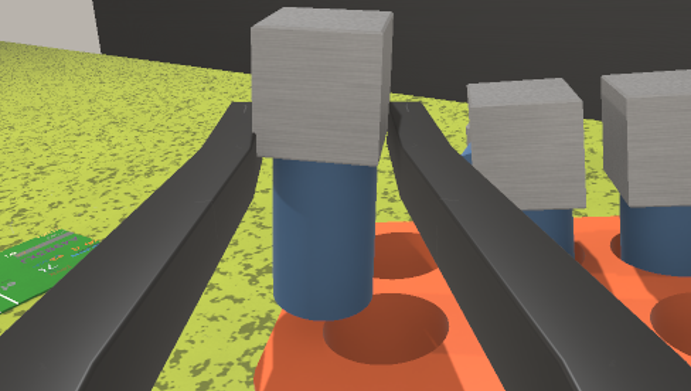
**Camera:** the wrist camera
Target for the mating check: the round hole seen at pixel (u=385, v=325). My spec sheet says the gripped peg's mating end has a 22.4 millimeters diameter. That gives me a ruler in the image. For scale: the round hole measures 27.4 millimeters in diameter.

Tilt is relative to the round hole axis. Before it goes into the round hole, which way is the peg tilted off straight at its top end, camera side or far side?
Camera side

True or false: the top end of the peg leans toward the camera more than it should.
True

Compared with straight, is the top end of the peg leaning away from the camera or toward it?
Toward

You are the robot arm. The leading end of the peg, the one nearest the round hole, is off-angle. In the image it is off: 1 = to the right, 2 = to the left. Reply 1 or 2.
2

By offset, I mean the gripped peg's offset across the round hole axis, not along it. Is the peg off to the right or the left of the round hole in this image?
The left

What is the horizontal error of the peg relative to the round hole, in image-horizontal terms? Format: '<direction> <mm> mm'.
left 13 mm

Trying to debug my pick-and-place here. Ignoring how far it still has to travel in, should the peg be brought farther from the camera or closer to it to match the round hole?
Closer
